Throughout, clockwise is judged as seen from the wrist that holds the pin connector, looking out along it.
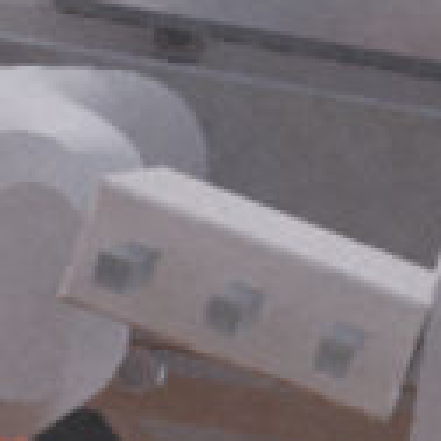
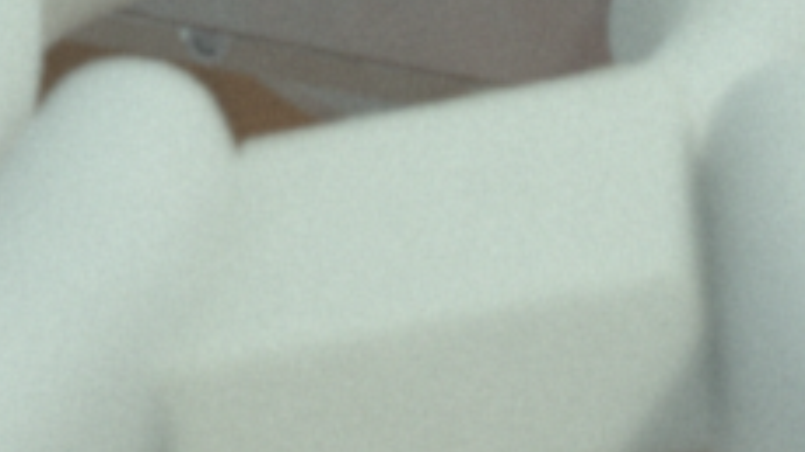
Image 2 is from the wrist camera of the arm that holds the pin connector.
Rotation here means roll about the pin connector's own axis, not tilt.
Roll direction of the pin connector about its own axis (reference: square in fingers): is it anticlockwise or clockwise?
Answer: Anticlockwise
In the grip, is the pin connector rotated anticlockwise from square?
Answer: Yes
